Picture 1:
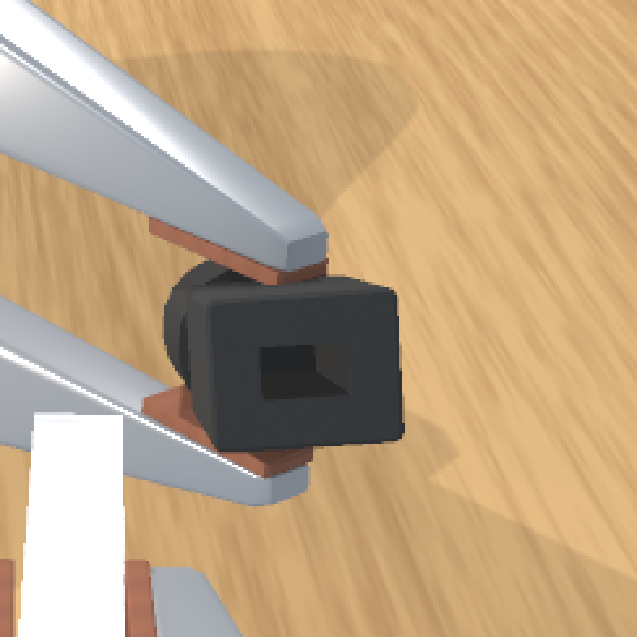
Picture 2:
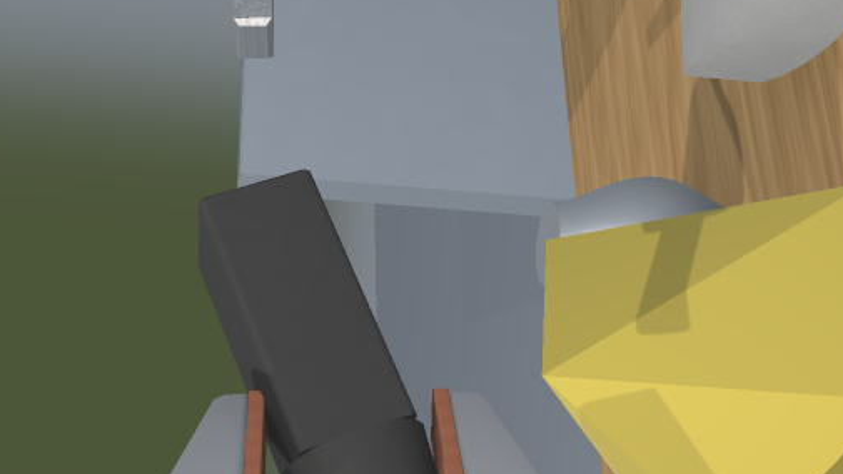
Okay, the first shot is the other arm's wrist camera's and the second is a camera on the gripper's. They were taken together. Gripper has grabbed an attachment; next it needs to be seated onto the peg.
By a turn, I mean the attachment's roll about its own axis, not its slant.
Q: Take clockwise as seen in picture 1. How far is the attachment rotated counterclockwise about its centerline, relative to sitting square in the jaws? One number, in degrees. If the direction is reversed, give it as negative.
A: 5

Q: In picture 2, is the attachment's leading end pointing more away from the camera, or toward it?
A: away

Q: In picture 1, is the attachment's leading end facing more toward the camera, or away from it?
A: toward

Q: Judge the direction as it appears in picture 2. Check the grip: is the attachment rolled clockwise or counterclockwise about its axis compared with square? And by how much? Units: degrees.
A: 5° clockwise

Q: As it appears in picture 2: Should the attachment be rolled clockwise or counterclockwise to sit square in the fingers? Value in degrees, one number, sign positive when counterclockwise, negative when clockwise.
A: 5

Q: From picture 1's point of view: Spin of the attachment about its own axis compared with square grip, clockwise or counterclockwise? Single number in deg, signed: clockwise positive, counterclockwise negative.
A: -5
